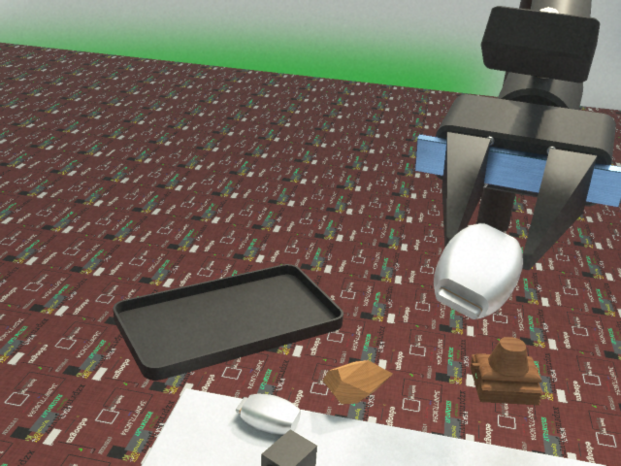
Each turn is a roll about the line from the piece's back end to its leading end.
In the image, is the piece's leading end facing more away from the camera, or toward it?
toward

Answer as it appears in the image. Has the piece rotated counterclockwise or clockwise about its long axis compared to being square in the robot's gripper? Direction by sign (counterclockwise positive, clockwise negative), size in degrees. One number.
-14
